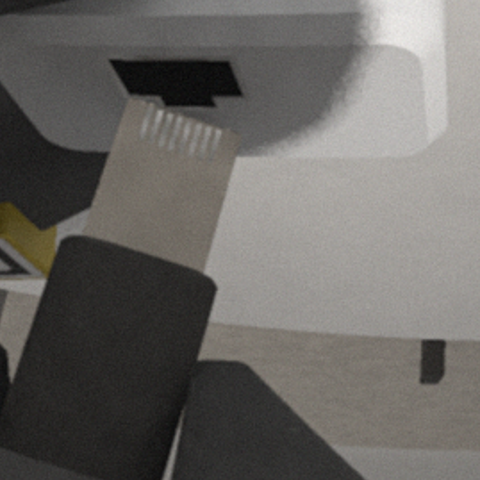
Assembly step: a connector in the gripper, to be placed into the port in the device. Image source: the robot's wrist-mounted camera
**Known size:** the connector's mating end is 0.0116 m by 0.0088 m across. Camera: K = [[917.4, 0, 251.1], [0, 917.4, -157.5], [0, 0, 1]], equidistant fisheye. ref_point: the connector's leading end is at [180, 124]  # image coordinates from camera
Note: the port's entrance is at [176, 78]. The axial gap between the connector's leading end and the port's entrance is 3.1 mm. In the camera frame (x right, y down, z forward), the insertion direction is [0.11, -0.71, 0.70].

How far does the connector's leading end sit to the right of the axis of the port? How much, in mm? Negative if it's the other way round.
1.2
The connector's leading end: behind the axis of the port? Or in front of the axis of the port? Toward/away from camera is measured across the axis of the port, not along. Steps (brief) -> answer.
Tip at [180, 124], port at [176, 78]
Gap along the axis ≈ 3.1 mm
Pushed straight in, it lands at [185, 97]
Its miss has a component of 17.4 px away from the viewer
Scale that way ≈ 4.67 px/mm
Offset = 17.4 / 4.67 = 3.7 mm
=> Behind
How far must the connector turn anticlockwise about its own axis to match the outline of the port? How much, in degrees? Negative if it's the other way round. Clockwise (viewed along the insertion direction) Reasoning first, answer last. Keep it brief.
Across its tip, its midline runs from [125, 105] to [235, 142]
Matched to the port, that would run from [128, 115] to [235, 133]
So it's rolled about 26° clockwise
=> 26
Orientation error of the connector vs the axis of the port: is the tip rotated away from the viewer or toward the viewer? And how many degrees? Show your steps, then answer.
If it were straight, the connector would be seen about 64° from end-on
It's seen about 71° from end-on
Its rear end leans 71 - 64 = 7° away from the viewer, so its tip points toward the viewer
=> 7° toward
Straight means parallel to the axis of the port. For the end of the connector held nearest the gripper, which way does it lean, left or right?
left
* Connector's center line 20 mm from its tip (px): [122, 312]
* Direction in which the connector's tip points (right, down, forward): [0.24, -0.76, 0.60]
